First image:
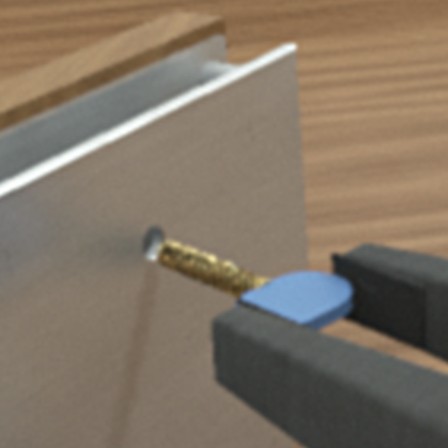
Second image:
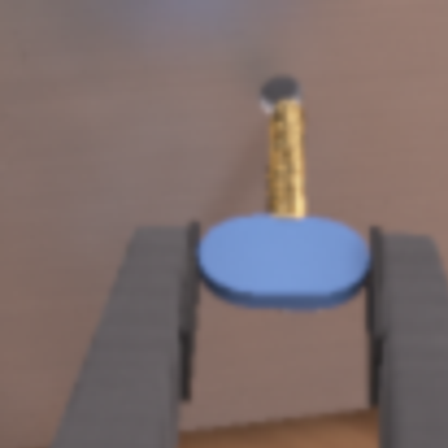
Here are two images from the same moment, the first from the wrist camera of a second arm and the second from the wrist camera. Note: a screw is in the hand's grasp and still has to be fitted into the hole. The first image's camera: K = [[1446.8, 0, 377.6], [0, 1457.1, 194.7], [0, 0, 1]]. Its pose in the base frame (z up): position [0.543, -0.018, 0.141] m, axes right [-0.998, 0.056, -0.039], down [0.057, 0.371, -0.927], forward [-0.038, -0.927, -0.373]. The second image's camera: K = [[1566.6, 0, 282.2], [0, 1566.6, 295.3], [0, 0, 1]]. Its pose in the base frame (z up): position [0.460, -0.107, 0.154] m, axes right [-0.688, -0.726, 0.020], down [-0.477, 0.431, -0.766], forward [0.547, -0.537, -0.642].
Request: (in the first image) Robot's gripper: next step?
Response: Tilt the screw's rear end 7° up in the image and 10° farther from the camera, pivoting on its tip. Move the screw 0.0012 m up in the image and 0.0013 m closer to the camera. Then push it straight in.
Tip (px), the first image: [166, 253]
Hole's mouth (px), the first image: [153, 242]
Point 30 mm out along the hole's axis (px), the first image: [330, 279]
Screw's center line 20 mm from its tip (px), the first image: [263, 293]
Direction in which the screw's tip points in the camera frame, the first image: [-0.75, -0.25, 0.61]
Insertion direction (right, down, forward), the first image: [-0.87, -0.15, 0.47]
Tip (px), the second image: [288, 114]
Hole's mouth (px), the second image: [280, 94]
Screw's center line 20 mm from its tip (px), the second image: [284, 226]
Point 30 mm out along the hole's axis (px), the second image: [338, 257]
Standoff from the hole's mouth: 0.0017 m
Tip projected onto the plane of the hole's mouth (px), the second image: [285, 106]
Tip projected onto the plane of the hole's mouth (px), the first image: [156, 251]
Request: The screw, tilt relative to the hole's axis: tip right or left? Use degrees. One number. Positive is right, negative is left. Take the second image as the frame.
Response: 12
